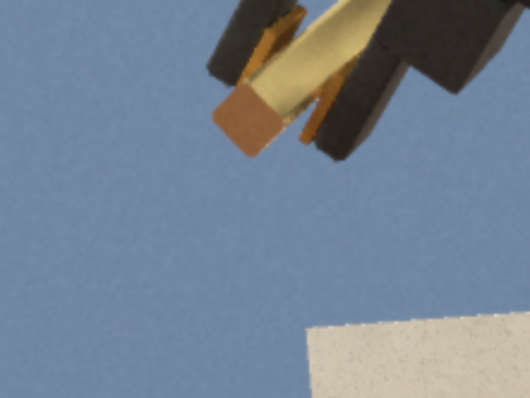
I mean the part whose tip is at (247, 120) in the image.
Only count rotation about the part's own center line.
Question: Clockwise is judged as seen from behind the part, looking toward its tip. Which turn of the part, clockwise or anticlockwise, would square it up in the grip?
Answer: Clockwise

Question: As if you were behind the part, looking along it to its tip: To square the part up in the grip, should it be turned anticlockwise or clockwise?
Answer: Clockwise

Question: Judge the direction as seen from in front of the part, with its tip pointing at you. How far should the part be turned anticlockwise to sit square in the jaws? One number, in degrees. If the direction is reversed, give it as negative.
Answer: 14
